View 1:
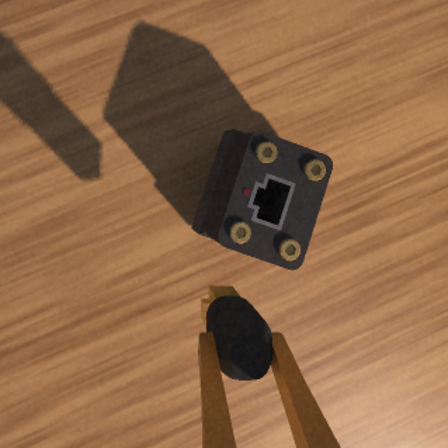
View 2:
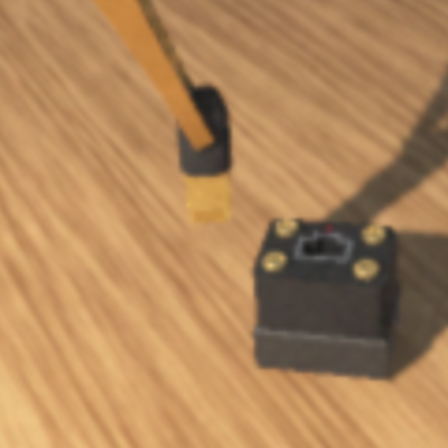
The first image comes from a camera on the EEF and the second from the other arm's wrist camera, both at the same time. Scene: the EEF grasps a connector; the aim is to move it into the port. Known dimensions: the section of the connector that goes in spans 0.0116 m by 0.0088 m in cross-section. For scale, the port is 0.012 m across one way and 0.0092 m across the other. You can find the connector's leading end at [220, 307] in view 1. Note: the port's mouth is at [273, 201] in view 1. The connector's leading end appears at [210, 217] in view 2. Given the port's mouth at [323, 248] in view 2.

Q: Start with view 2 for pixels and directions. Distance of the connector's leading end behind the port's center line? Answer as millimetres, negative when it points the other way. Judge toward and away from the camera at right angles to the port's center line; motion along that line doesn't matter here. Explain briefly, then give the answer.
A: View 2: leading end at [210, 217], port at [323, 248]
View 1: leading end at [220, 307], port at [273, 201]
Let g be the gap along the axis, d the offset away from view 2's camera, and s the offset to the right in view 2
s ≈ -29.6 mm
In view 2 it looks 9.8 mm out along the axis: 0.8 g + 0.59 d + 0.04 s = 9.8
In view 1 it looks -7.0 mm out along the axis: 0.36 g - 0.92 d - 0.18 s = -7.0
Solving: g = 3.0 mm, d = 14.6 mm
Answer: 14.6

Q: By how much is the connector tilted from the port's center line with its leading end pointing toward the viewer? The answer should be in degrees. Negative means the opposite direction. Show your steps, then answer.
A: If it were straight, the connector would be seen about 55° from end-on
It's seen about 61° from end-on
Its rear end leans 61 - 55 = 6° away from the viewer, so its leading end points toward the viewer
Answer: 6

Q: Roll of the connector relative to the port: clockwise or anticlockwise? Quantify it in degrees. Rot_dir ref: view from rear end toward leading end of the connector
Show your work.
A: Across its leading end, its midline runs from [188, 219] to [231, 215]
Matched to the port, that would run from [189, 215] to [230, 218]
So it's rolled about 19° anticlockwise
Answer: 19° anticlockwise

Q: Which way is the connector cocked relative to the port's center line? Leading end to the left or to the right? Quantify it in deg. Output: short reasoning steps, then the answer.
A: Leading end at [210, 217]
30 mm back along its center line: [202, 115]
If it were straight, that would be at [199, 120]
The difference has a component of 3.3 px to the right
At about 3.89 px/mm, that's 3.3 / 3.89 = 0.8 mm
Its rear end leans asin(0.8 / 30) = 2° that way, so its leading end points to the left
Answer: 2° left
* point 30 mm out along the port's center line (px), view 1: [321, 214]
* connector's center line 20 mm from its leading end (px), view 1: [234, 330]
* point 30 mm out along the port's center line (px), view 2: [319, 150]
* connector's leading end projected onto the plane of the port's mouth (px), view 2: [211, 225]
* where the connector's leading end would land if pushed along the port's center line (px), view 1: [218, 304]

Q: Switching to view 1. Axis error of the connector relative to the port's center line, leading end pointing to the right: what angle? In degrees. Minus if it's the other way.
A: 5

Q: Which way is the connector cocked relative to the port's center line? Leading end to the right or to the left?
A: right
